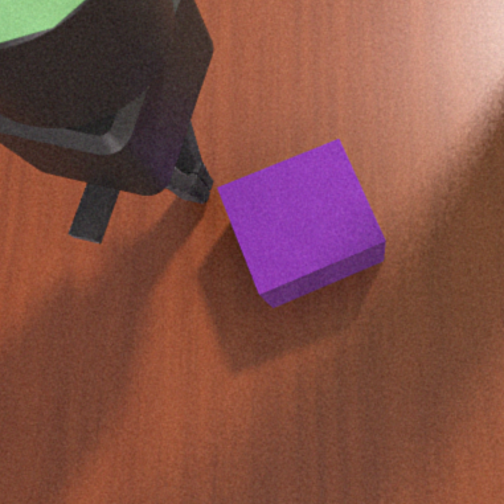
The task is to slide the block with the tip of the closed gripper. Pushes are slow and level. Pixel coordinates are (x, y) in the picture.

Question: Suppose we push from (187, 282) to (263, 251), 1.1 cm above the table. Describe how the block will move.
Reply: It slides along with almost no turn.
